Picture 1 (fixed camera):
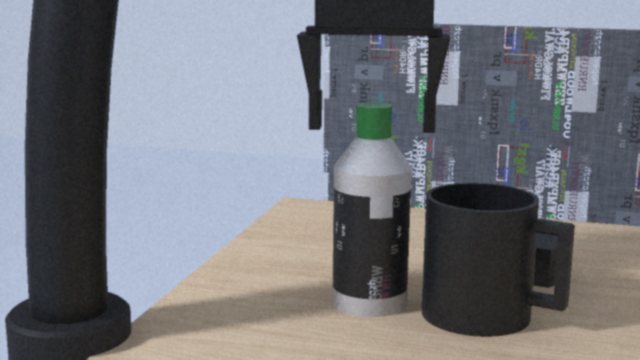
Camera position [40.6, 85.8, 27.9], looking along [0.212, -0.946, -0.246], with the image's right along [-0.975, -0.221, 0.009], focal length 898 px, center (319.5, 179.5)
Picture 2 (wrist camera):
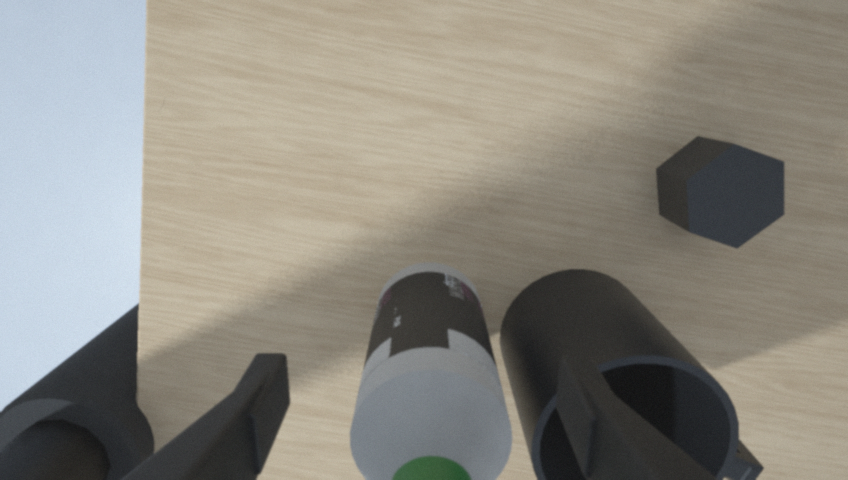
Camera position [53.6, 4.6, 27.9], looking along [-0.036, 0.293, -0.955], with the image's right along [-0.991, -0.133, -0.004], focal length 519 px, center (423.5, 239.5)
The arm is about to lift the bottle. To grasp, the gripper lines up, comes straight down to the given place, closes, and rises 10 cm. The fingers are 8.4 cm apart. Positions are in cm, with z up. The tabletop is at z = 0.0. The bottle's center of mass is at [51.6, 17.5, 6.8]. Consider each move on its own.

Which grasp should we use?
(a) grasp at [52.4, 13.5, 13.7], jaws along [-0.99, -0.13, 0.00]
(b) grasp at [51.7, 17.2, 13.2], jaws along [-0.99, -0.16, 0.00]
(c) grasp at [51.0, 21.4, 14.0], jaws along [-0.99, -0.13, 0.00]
(b)

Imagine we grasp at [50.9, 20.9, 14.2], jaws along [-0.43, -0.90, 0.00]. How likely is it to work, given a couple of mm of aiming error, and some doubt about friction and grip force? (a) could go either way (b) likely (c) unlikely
c

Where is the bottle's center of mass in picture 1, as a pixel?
[371, 223]

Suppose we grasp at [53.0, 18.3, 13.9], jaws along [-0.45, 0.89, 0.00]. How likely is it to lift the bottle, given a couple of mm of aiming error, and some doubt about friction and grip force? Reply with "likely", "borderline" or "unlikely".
borderline
